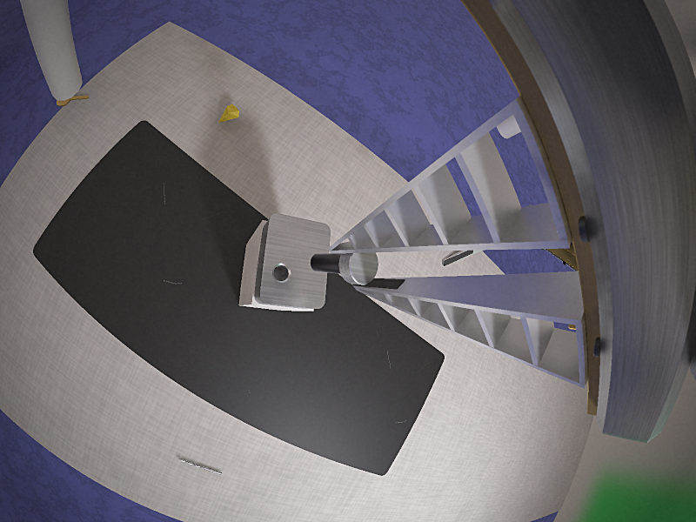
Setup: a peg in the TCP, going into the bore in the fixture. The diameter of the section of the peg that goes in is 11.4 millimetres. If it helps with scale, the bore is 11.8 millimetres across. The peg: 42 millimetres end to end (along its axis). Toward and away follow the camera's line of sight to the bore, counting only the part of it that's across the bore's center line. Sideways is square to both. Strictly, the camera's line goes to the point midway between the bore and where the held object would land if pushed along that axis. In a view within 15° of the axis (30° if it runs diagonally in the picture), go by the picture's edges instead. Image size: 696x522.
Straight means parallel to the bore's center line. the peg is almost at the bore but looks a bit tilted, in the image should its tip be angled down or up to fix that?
its tip should be angled down.
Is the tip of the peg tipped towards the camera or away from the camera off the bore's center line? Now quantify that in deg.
9 deg towards
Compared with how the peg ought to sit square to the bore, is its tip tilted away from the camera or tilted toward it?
Toward it
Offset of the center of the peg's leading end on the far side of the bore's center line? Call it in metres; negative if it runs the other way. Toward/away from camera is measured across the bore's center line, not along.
0.0114
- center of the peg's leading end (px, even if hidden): (317, 262)
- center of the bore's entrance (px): (281, 272)
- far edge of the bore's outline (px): (288, 269)
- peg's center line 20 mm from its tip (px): (337, 263)
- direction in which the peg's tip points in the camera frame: [-0.65, -0.02, 0.76]
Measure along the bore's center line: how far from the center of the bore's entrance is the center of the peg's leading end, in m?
Can't tell exactly from this far: roughly 0.0270 to 0.0490 m. A closer look would settle it.
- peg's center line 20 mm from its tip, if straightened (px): (330, 257)
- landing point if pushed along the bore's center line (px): (296, 270)
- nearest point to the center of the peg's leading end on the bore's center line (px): (299, 264)
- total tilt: 16 deg
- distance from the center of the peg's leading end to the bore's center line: 0.0118 m
